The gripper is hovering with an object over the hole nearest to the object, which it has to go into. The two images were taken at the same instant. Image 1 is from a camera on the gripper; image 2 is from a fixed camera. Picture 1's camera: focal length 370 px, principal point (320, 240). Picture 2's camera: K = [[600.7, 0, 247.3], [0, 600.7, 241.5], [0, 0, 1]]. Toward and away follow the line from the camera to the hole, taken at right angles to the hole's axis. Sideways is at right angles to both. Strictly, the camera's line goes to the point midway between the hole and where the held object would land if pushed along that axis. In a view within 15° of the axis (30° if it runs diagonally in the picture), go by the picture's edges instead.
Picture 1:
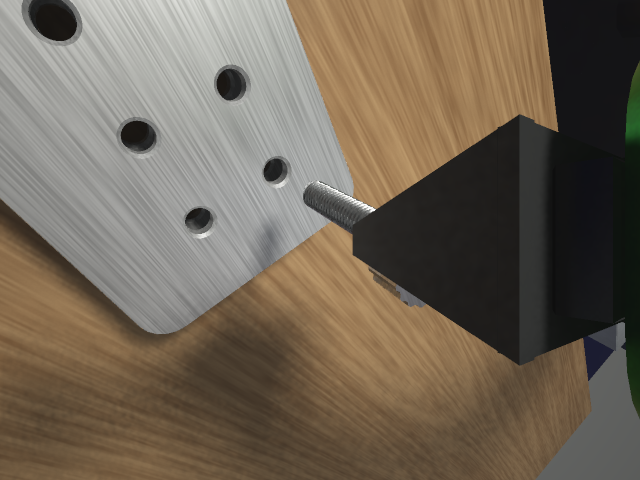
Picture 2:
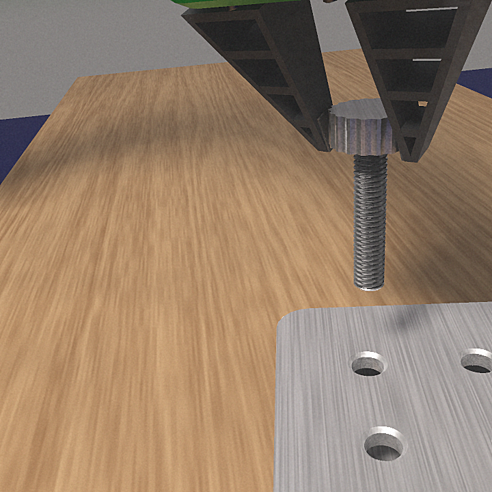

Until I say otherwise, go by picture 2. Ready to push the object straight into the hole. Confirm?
Yes. It's lined up and straight, so guide it straight in.
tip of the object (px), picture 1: (314, 193)
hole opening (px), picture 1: (277, 172)
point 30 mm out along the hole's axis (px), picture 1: (305, 188)
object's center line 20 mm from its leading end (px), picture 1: (340, 208)
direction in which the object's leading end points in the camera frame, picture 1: [-0.50, -0.37, 0.78]
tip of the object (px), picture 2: (368, 283)
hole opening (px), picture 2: (367, 363)
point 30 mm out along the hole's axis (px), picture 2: (368, 301)
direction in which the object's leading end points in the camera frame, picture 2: [0.08, 0.90, 0.44]
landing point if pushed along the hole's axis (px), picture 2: (367, 363)
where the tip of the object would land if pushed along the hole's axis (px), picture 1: (276, 172)

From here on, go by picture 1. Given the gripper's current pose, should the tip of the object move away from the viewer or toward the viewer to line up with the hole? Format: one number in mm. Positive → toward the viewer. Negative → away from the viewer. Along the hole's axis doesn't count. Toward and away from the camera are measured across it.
0
